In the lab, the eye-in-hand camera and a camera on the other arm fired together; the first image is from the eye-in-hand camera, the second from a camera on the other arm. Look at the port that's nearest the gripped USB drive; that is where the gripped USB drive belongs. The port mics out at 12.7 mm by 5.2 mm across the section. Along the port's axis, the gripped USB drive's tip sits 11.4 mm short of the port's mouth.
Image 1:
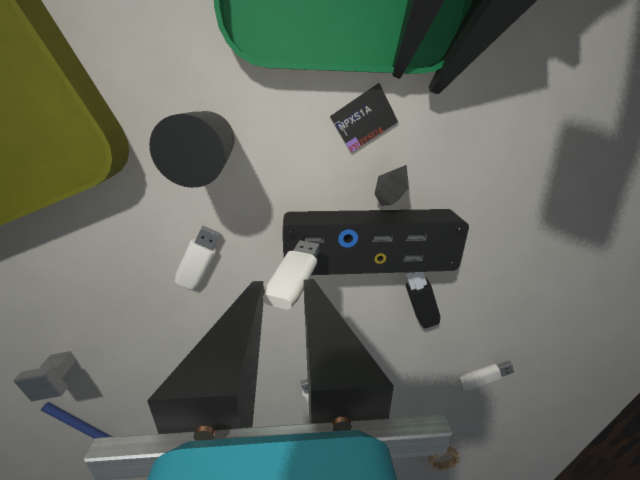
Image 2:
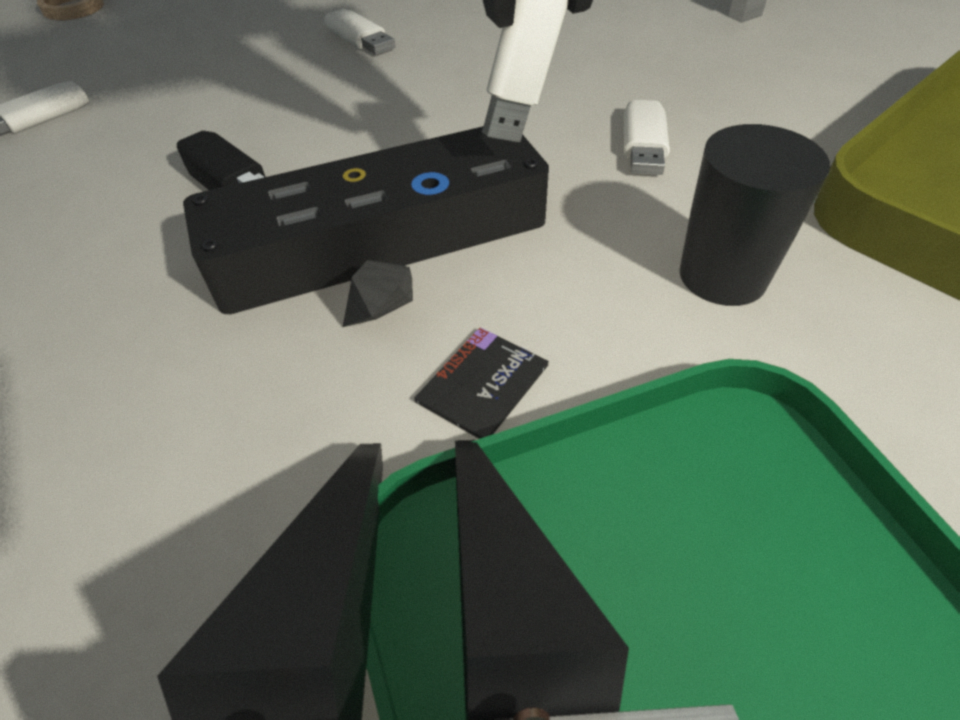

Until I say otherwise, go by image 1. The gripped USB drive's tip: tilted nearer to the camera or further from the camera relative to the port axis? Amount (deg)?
8 degrees nearer
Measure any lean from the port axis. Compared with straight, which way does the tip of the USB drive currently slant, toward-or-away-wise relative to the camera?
Toward the camera
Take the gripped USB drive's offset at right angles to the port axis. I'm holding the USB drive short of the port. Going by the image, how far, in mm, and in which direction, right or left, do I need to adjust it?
2.3 mm, right
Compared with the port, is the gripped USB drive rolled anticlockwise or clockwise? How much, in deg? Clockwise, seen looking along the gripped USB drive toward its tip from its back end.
0 degrees
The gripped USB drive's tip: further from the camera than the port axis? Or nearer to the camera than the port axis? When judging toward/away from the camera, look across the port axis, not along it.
nearer
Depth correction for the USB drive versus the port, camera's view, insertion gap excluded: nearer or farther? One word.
farther
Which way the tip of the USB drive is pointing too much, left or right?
It points too much to the right.
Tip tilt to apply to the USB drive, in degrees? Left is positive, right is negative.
+23°
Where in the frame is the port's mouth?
(313, 239)
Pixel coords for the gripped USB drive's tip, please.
(309, 245)
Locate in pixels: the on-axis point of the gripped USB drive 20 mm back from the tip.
(296, 267)
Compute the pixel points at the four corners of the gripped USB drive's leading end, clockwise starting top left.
(299, 240), (319, 243), (319, 250), (299, 246)
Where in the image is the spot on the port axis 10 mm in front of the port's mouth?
(314, 247)
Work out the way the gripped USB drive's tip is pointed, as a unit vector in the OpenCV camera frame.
[0.31, -0.56, 0.77]
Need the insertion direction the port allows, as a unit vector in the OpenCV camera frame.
[-0.08, -0.44, 0.89]
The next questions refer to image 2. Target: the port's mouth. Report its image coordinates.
(491, 168)
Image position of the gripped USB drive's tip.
(500, 137)
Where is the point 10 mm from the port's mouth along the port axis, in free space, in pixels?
(490, 140)
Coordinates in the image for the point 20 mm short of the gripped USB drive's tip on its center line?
(519, 70)
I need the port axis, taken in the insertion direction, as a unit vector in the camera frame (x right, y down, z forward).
[0.02, 0.64, 0.77]
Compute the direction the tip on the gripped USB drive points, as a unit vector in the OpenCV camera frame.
[-0.27, 0.81, 0.51]
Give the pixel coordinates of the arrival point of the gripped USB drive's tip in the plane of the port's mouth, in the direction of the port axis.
(500, 169)
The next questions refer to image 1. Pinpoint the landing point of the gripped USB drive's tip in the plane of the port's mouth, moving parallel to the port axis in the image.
(308, 236)
